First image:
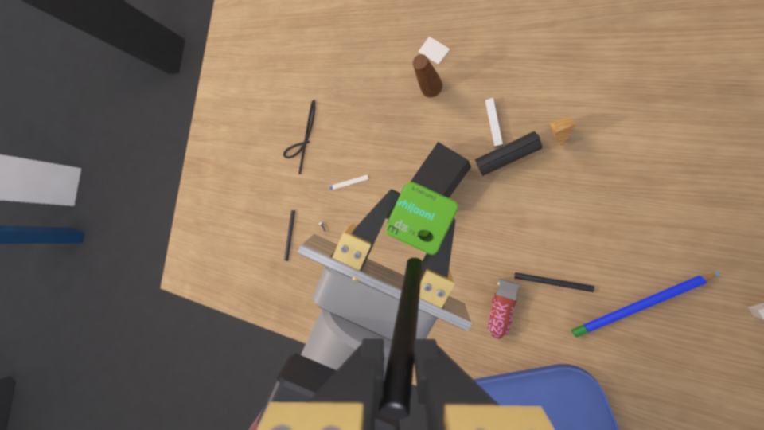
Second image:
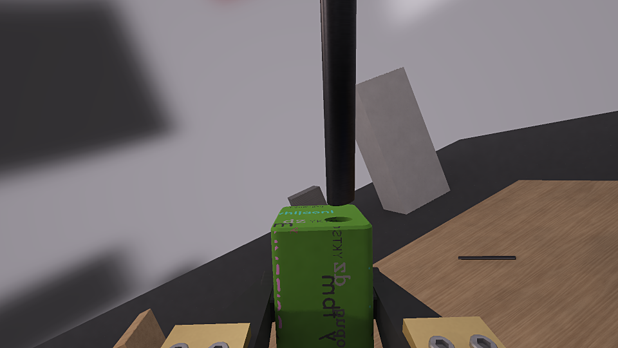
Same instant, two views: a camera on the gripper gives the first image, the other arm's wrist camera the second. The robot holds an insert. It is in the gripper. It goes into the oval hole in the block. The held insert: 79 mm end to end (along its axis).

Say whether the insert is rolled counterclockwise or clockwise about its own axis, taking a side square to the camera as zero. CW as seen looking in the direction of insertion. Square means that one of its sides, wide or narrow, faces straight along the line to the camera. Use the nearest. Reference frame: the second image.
counterclockwise
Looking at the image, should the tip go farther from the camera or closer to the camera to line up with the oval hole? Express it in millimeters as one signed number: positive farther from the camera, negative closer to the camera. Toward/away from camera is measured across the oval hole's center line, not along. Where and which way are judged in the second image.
12.6
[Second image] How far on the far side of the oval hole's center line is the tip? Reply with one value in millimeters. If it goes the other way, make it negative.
-12.6
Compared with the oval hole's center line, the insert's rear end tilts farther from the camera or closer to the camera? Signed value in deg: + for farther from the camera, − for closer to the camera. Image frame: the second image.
-15
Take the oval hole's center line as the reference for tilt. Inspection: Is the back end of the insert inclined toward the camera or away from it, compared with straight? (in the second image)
The back end is inclined 15° toward the camera.
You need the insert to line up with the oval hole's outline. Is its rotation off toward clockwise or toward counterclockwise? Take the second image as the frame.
It's off toward counterclockwise.
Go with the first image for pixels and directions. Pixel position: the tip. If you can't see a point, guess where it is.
(414, 261)
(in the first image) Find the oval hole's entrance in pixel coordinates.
(425, 235)
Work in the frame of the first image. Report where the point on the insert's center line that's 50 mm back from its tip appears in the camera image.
(405, 330)
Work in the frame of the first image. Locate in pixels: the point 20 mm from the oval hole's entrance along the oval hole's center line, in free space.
(430, 242)
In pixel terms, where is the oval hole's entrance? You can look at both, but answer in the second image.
(338, 219)
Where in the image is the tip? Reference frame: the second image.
(340, 201)
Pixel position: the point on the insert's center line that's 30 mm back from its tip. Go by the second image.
(339, 68)
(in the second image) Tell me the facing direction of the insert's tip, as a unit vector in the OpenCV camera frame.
[0.05, 0.94, 0.34]
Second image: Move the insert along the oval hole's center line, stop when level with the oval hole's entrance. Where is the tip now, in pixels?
(341, 232)
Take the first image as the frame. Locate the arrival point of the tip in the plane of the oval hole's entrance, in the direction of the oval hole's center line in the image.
(413, 258)
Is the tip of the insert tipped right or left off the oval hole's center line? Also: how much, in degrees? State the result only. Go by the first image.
right, 7 deg
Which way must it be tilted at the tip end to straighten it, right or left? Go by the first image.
left
